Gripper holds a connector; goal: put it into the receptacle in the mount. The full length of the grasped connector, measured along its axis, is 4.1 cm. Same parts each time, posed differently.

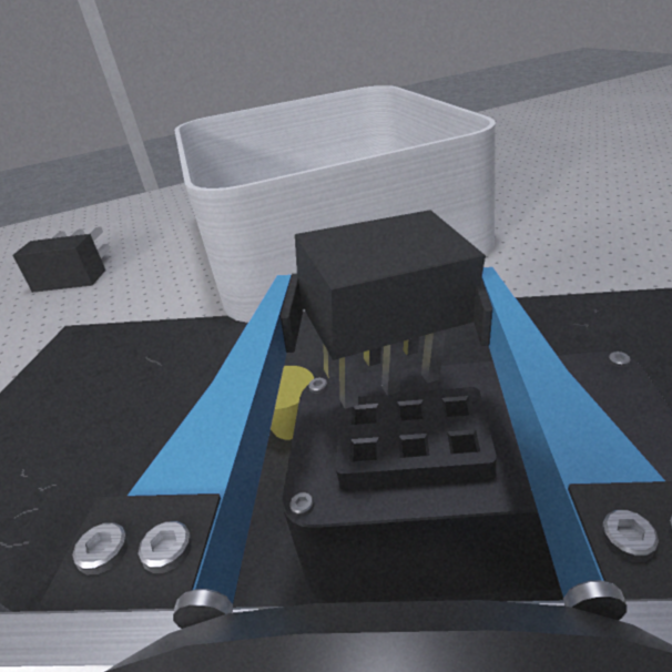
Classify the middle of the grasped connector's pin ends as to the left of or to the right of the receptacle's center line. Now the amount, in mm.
left, 6.4 mm
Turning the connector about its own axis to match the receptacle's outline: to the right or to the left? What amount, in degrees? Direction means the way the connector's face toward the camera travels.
left, 24°
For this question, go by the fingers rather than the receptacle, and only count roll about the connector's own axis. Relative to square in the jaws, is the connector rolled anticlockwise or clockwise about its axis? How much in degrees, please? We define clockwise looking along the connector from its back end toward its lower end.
anticlockwise, 24°
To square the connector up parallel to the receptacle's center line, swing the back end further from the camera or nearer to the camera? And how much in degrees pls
further, 4°
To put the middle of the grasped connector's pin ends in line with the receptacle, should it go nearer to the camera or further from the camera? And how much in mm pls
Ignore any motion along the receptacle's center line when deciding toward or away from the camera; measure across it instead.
nearer, 16.1 mm

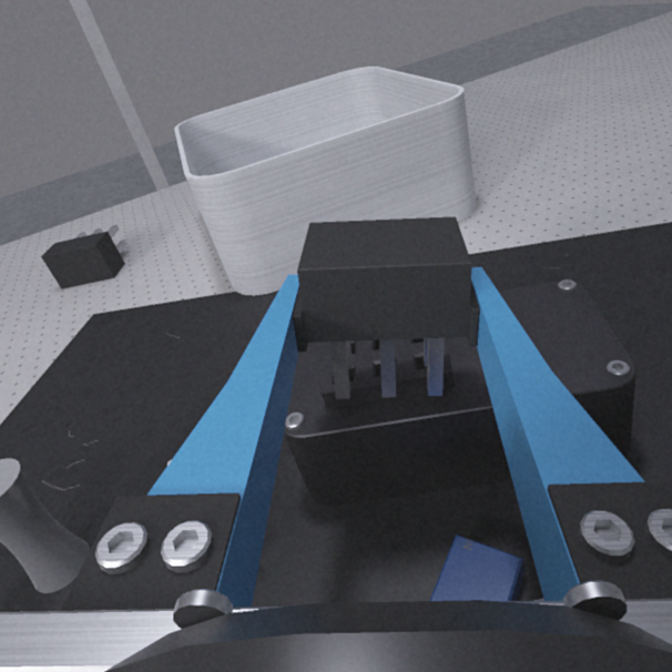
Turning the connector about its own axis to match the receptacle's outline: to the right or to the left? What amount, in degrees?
0°
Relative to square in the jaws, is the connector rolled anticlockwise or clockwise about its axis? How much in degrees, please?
0°
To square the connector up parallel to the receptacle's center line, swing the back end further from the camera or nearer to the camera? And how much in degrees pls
0°
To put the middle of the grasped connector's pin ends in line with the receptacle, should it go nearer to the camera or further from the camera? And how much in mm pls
further, 14.2 mm

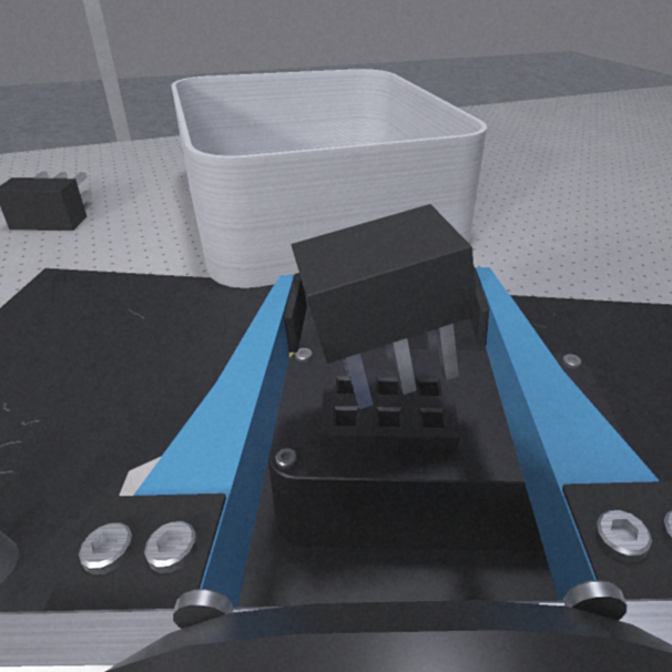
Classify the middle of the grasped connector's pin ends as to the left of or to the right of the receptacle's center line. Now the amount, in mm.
right, 2.7 mm
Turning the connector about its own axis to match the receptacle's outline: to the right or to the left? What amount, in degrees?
left, 16°
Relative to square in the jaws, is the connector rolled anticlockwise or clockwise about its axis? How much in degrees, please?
anticlockwise, 15°
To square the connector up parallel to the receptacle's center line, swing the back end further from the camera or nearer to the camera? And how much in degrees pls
further, 2°
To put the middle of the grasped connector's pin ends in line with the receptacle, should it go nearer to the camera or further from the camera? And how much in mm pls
nearer, 0.6 mm

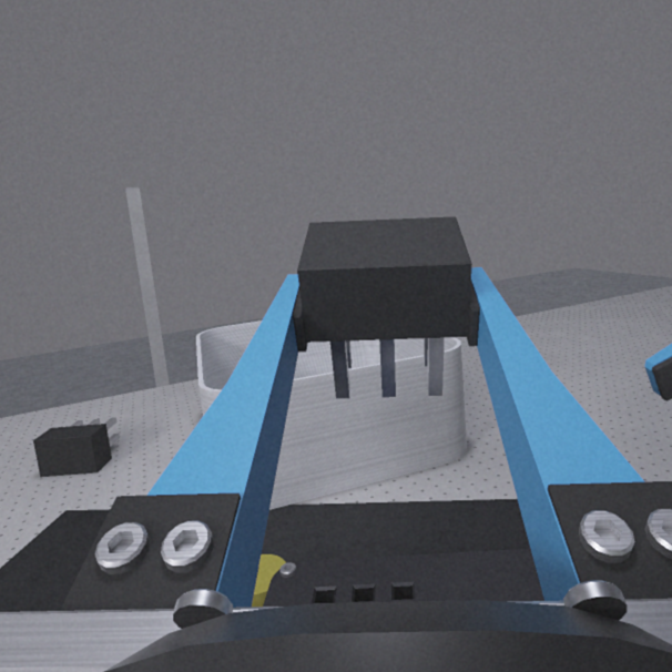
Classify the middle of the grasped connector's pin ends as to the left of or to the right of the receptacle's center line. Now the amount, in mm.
right, 12.9 mm
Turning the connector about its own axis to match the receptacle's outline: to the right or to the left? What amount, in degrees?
0°
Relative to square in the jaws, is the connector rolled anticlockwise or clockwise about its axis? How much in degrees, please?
0°
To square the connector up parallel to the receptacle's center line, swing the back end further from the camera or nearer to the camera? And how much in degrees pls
further, 22°
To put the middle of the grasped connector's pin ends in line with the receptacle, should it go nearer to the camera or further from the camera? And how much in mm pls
nearer, 0.3 mm
